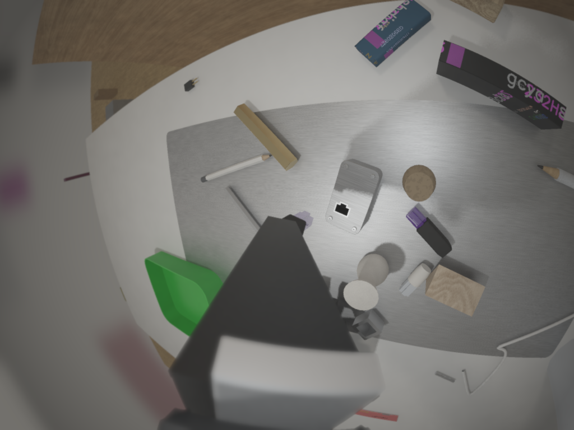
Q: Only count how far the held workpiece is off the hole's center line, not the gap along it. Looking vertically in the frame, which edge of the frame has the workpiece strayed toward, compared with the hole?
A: The top edge
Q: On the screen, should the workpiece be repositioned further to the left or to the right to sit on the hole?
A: It should be repositioned further to the right.
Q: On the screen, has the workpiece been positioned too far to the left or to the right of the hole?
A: It has been positioned too far to the left.
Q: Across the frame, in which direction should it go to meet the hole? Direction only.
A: right
